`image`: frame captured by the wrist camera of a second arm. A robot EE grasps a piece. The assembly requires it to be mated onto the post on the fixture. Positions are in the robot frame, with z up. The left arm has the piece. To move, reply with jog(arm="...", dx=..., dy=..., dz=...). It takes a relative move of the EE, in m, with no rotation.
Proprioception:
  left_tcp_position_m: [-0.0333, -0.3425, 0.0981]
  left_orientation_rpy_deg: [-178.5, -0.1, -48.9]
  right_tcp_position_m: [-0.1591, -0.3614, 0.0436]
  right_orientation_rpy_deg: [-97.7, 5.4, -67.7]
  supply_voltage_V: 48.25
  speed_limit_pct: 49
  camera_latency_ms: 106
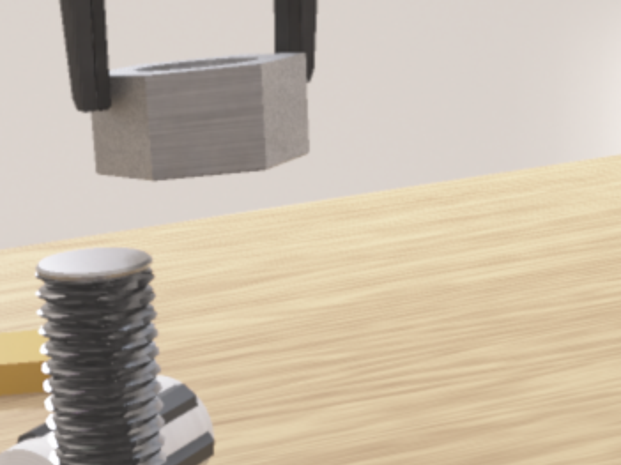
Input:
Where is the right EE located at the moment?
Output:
[-0.1591, -0.3614, 0.0436]
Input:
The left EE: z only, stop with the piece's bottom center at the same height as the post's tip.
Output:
jog(arm="left", dx=0.0000, dy=0.0000, dz=-0.0084)
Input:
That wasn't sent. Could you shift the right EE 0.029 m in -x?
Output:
jog(arm="right", dx=-0.0290, dy=0.0000, dz=0.0000)
